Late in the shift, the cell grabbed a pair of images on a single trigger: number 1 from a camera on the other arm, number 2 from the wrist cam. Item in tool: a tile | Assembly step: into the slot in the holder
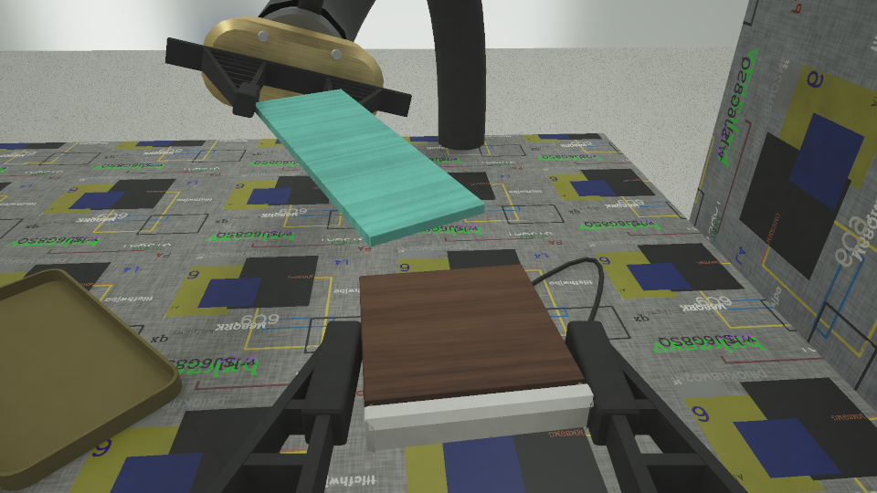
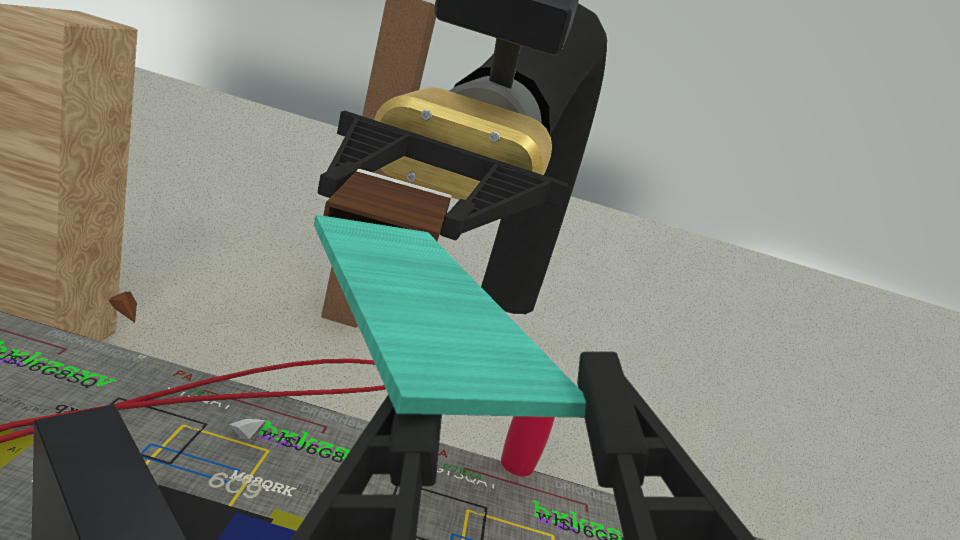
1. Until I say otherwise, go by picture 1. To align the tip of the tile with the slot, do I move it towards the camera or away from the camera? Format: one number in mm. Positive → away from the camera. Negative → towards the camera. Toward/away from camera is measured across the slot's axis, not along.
+6
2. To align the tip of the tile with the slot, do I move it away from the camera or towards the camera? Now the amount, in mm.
Away, 6 mm
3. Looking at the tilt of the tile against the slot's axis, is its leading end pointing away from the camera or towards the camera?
Away
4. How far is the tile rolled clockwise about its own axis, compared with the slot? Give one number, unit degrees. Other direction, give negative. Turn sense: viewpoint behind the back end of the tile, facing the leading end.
0
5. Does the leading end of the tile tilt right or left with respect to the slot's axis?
Right
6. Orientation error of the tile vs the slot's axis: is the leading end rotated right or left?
Right
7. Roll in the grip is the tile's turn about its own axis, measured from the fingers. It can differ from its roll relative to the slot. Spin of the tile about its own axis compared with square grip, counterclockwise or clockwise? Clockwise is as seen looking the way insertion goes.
Clockwise
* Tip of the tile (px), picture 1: (430,224)
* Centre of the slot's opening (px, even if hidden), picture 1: (442,282)
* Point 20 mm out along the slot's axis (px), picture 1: (430,241)
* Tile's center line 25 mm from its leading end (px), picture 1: (384,180)
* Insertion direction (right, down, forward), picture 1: [0.14, 0.46, -0.87]
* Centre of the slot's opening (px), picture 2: (380,226)
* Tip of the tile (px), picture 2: (372,228)
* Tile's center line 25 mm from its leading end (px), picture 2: (394,258)
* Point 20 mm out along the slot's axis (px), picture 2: (366,250)
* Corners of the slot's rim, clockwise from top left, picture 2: (329,206), (433,235), (430,247), (327,218)
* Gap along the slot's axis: 18 mm
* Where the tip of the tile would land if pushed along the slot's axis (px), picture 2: (385,209)
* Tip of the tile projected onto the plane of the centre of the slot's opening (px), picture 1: (441,259)
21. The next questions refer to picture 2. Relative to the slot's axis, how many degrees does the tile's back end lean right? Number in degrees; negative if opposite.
+24
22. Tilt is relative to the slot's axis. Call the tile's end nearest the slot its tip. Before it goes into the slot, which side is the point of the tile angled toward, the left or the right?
It's angled toward the left.
